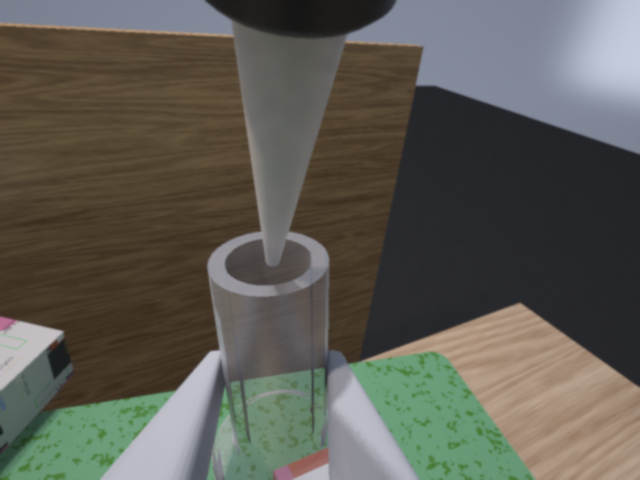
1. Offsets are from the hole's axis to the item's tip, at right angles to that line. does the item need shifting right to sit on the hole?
no
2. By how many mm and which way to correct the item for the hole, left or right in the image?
1 mm left
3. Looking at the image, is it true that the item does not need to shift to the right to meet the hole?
Yes
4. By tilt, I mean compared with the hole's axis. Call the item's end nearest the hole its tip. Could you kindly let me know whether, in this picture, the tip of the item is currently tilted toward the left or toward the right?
The tip is tilted toward the left.
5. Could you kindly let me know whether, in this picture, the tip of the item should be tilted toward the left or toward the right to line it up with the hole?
The tip should be tilted toward the right.
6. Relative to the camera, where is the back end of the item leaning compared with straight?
Toward the camera
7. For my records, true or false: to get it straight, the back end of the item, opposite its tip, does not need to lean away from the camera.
False
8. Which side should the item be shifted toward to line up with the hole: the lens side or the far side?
the far side
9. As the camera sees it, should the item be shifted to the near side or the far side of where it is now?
the far side
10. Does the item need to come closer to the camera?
No.
